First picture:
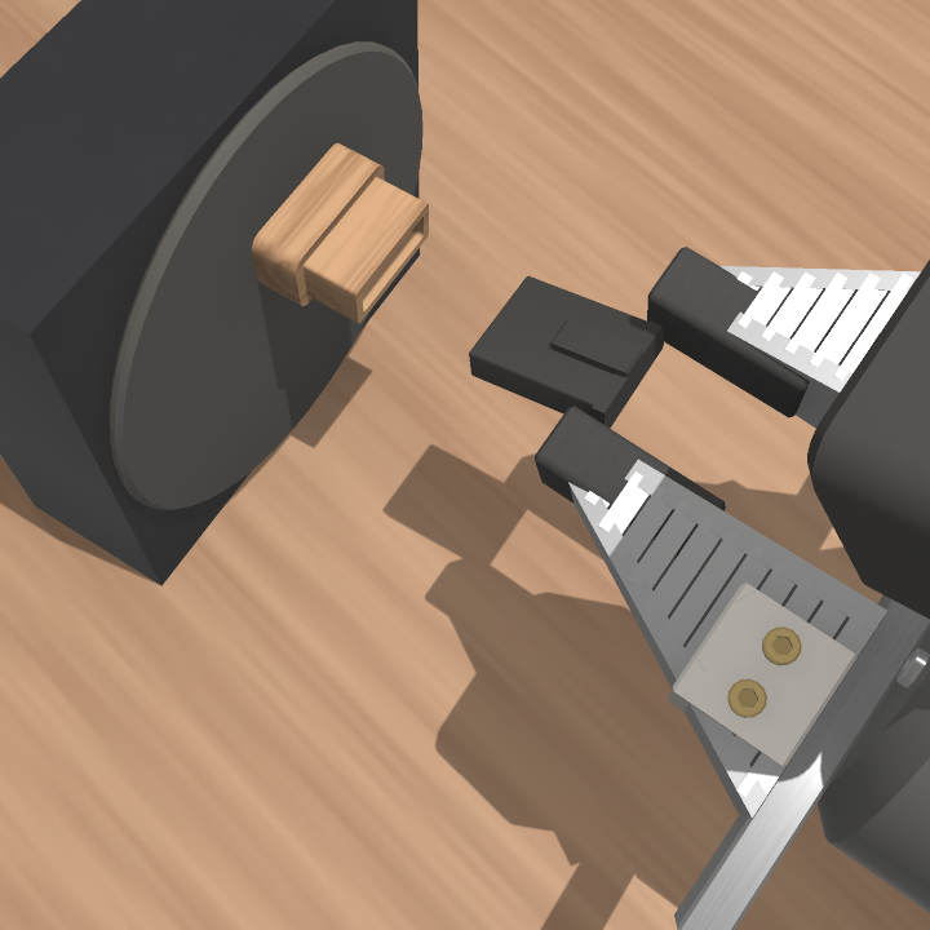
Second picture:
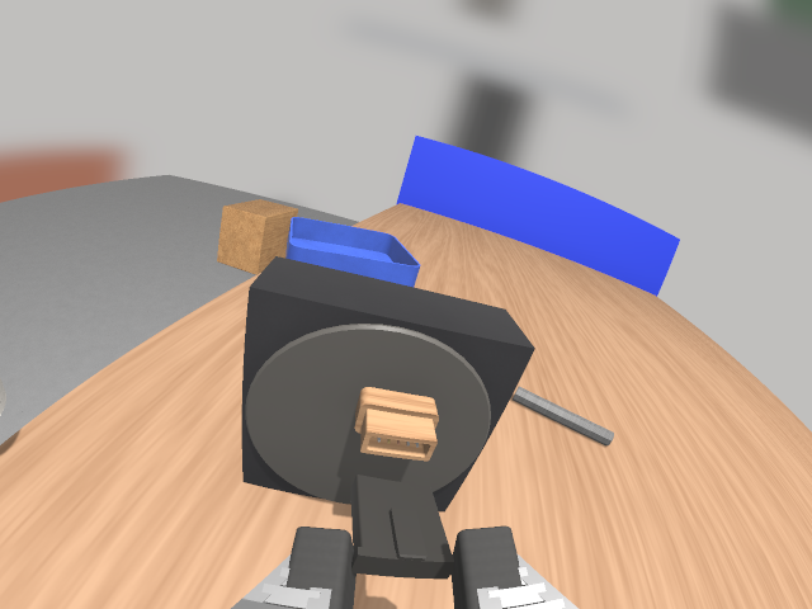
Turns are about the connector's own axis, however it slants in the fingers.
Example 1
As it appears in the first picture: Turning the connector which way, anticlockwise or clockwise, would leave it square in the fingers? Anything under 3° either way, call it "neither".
Anticlockwise

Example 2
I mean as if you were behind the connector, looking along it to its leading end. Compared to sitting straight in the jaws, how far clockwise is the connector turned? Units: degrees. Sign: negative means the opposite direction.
19
